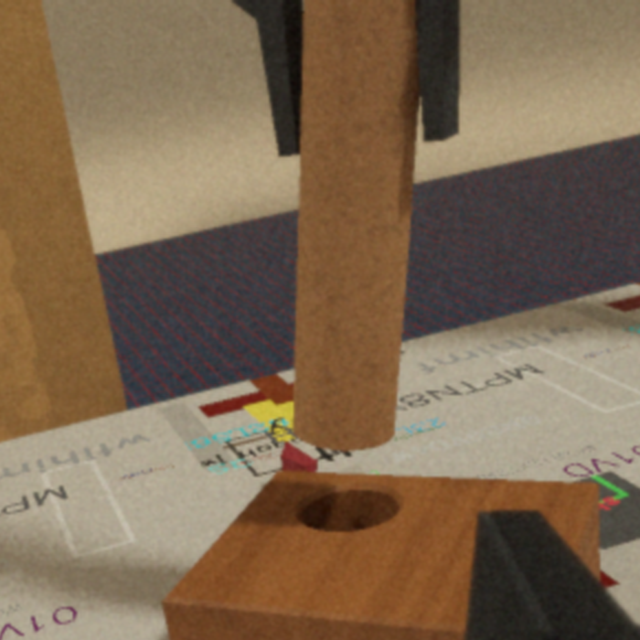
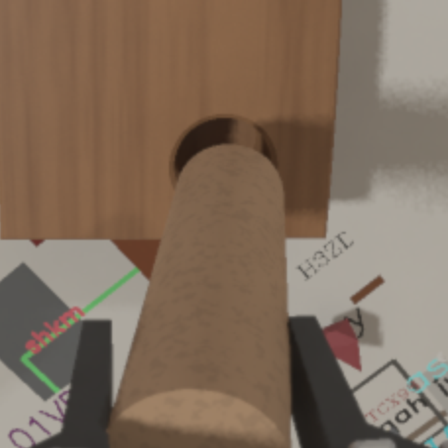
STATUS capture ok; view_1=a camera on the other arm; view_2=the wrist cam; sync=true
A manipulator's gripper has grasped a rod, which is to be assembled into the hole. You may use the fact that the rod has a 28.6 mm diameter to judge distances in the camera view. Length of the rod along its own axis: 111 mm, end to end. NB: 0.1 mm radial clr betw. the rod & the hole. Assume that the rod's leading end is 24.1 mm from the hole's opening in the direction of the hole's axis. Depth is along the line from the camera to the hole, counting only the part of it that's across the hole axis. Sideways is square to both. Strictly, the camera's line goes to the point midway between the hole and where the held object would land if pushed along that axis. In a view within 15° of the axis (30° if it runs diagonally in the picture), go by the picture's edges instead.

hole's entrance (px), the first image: [349, 506]
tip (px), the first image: [343, 429]
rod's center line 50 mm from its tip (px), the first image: [352, 252]
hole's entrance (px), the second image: [223, 166]
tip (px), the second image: [229, 195]
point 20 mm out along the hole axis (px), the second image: [231, 189]
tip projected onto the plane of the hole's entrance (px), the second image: [220, 167]
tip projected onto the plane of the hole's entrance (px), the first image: [352, 506]
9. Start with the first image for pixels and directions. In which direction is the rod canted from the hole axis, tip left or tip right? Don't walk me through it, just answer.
left
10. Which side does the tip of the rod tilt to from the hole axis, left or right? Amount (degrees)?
left, 9°
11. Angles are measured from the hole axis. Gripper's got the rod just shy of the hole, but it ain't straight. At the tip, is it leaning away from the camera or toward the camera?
Away
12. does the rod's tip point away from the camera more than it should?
yes
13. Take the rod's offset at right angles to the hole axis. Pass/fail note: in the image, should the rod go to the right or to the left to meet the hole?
To the left
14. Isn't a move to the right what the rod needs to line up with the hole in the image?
No
